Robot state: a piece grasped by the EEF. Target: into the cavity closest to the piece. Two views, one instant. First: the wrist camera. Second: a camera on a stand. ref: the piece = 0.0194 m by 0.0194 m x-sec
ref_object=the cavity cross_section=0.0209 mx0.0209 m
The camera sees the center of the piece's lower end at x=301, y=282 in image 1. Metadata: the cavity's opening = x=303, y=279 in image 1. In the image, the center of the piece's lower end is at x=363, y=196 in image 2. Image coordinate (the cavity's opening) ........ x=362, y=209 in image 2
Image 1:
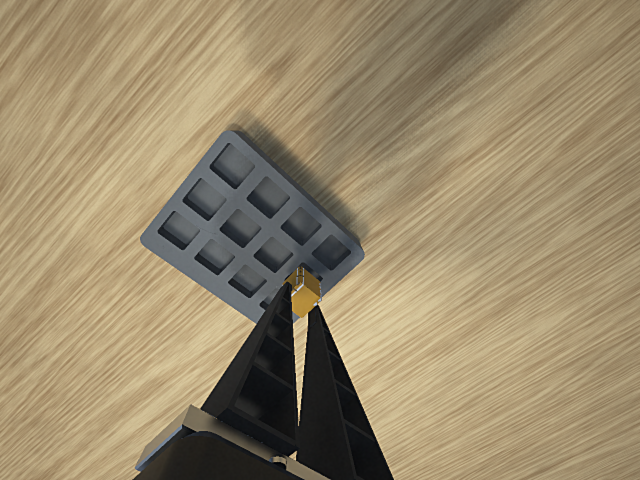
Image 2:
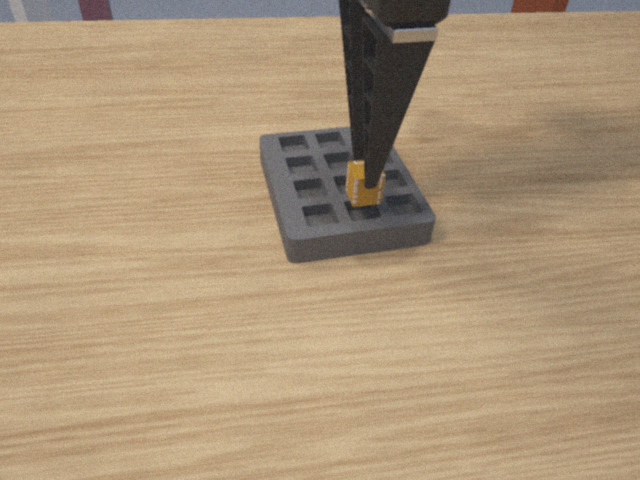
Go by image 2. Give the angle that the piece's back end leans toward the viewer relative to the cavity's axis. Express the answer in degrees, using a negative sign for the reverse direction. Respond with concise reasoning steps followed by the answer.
Leading end at x=363, y=196
10 mm back along its center line: x=364, y=183
If it were straight, that would be at x=364, y=183
The difference has a component of 0.0 px away from the viewer
At about 0.93 px/mm, that's 0.0 / 0.93 = 0.0 mm
Its back end leans asin(0.0 / 10) = 0° that way
Answer: 0
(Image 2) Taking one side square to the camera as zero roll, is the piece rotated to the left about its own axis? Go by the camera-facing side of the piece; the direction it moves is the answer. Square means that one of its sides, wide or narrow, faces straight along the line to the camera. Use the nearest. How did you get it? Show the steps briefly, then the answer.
Across its leading end, its midline runs from x=349, y=197 to x=377, y=194
Square to the camera, that would run from x=348, y=194 to x=378, y=197
So it's rolled about 21° to the right
Answer: No
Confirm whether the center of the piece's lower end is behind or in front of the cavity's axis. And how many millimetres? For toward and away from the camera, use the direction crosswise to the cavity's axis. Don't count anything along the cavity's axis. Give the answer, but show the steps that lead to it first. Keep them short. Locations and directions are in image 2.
Image 2: leading end at x=363, y=196, cavity at x=362, y=209
Image 1: leading end at x=301, y=282, cavity at x=303, y=279
Let g be the gap along the axis, d the offset away from image 2's camera, and s the offset to the right in image 2
s ≈ -0.4 mm
In image 2 it looks 8.6 mm out along the axis: 0.78 g + 0.63 d = 8.6
In image 1 it looks 2.4 mm out along the axis: 0.5 g - 0.77 d - 0.39 s = 2.4
Solving: g = 8.8 mm, d = 2.8 mm
Answer: Behind, 2.8 mm
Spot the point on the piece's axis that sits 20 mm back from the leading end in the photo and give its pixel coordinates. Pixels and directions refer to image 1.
x=301, y=299
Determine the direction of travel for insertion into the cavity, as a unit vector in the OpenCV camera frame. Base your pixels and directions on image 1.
[-0.05, -0.37, 0.93]
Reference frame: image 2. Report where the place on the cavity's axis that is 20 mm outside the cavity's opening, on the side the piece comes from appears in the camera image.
x=365, y=185
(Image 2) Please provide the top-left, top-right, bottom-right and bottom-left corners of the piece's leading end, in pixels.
x=345, y=189, x=372, y=185, x=382, y=203, x=353, y=207
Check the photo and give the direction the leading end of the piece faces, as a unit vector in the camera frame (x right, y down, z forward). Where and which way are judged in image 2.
[-0.04, 0.74, 0.68]
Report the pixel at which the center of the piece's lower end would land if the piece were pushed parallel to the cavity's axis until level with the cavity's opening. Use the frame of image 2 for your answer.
x=362, y=206
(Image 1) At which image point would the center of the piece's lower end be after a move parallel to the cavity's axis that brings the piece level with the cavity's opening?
x=301, y=276
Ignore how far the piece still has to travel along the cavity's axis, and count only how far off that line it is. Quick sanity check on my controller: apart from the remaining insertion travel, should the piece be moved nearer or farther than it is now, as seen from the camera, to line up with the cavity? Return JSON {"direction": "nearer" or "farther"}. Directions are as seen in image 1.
{"direction": "farther"}
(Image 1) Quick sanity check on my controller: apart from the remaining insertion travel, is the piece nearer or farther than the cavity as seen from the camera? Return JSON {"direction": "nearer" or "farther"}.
{"direction": "nearer"}
